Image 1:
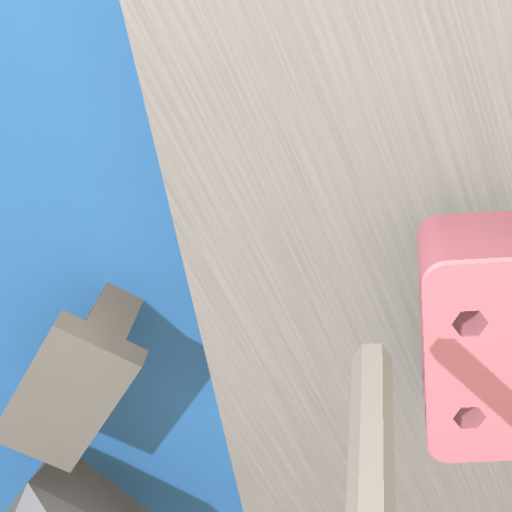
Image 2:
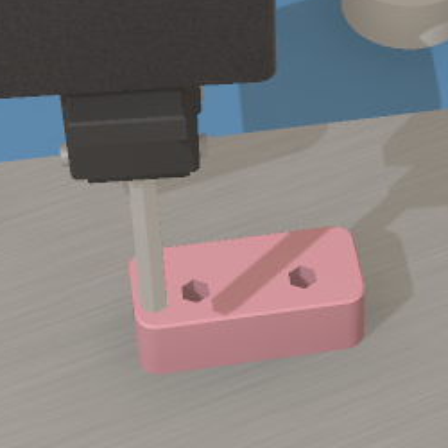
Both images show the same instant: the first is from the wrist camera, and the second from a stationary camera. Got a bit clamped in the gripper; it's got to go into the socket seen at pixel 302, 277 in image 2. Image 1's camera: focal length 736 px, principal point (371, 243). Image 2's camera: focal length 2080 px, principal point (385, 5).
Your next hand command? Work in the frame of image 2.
Roll the bit 4° counterclockwise, as seen from its back end. Shift the bit 34.5 mm right and 22.1 mm farther from the camera. Then slide it straight in.
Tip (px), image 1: (372, 355)
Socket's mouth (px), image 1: (469, 417)
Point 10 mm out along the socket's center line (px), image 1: (474, 453)
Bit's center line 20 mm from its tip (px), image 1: (371, 446)
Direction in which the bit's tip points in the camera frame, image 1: [0.01, -0.52, 0.85]
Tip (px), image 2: (154, 303)
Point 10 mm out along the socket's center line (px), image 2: (302, 250)
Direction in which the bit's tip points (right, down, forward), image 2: [-0.02, 0.73, 0.69]
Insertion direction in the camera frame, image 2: [-0.02, 0.73, 0.69]
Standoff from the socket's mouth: 20.7 mm
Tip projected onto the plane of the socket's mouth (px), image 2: (158, 359)
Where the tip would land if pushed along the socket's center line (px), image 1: (372, 284)
